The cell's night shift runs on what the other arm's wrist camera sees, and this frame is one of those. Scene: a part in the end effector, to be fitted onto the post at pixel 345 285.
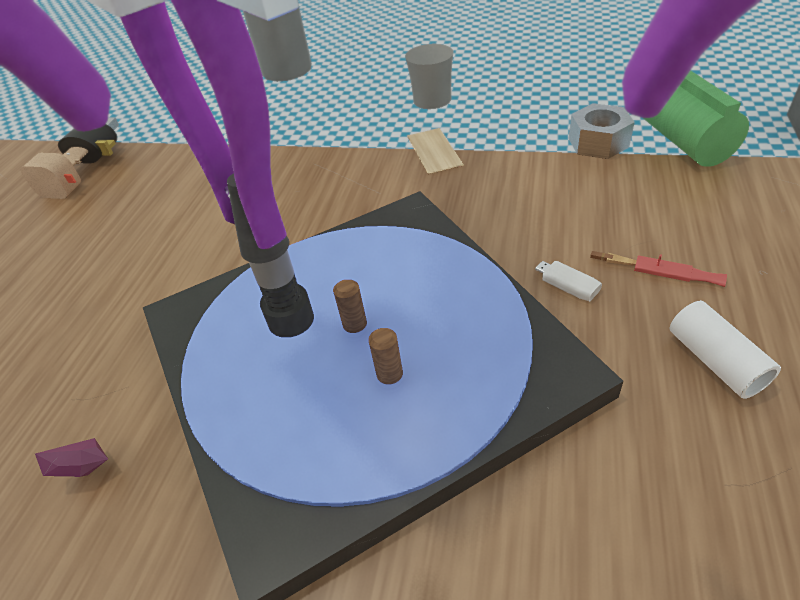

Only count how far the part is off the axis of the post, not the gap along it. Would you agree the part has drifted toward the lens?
Yes
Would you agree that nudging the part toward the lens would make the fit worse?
Yes
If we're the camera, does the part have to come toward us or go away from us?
away from us
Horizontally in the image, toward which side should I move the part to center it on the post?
The right.
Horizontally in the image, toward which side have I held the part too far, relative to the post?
The left.
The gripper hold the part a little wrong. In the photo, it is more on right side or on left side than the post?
Left side
